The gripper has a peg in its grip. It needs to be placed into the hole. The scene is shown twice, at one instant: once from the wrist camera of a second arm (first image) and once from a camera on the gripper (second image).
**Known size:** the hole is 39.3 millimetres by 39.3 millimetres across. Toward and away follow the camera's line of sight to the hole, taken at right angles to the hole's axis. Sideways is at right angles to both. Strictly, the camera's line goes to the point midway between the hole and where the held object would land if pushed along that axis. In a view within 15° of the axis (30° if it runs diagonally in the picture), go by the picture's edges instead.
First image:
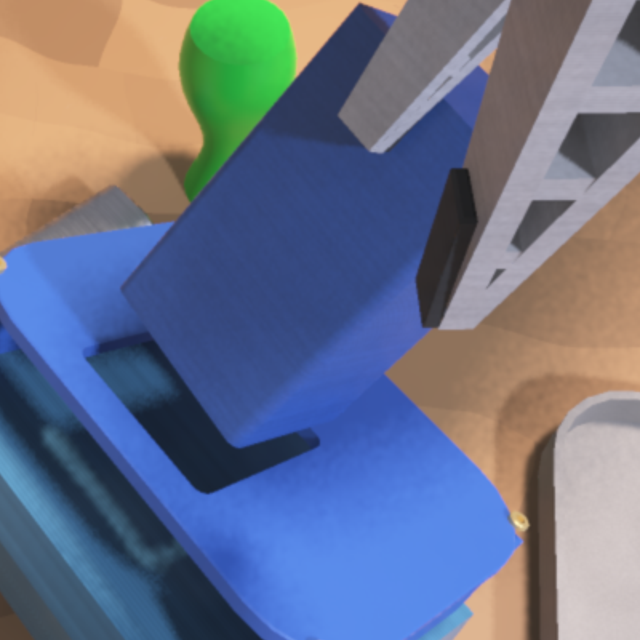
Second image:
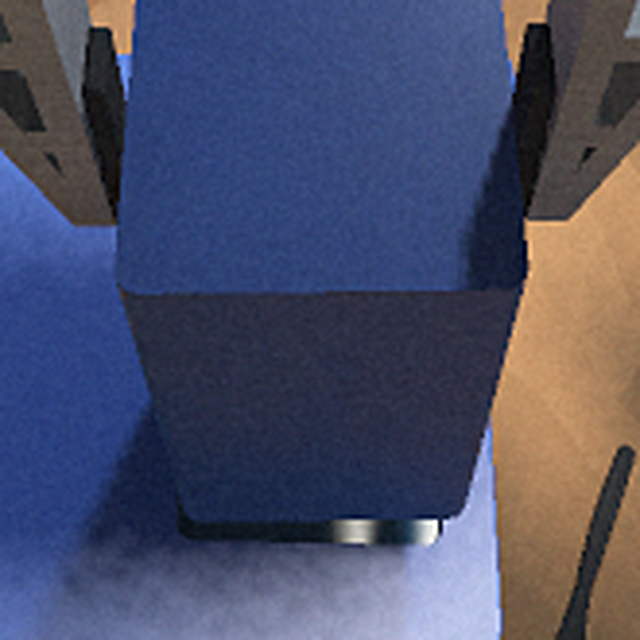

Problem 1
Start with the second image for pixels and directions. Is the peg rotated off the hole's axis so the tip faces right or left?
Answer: Right
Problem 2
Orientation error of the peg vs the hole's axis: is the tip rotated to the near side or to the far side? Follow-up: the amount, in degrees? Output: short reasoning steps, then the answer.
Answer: Tip at (323, 388)
50 mm back along its center line: (321, 208)
If it were straight, that would be at (385, 260)
The difference has a component of 21.6 px to the far side
At about 8.29 px/mm, that's 21.6 / 8.29 = 2.6 mm
Its tail end leans asin(2.6 / 50) = 3° that way, so its tip points to the near side
Final answer: Near side, 3°
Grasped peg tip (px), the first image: (231, 354)
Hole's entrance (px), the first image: (204, 398)
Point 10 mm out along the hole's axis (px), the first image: (226, 363)
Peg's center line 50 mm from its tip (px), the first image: (406, 171)
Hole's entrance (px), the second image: (310, 410)
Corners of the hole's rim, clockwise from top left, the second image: (185, 283), (433, 294), (443, 545), (174, 540)
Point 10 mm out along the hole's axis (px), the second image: (319, 392)
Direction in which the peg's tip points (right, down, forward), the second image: [0.00, 0.51, 0.86]
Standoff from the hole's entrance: 12.5 mm
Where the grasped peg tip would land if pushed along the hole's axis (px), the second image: (311, 411)
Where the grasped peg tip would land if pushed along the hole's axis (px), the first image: (204, 398)
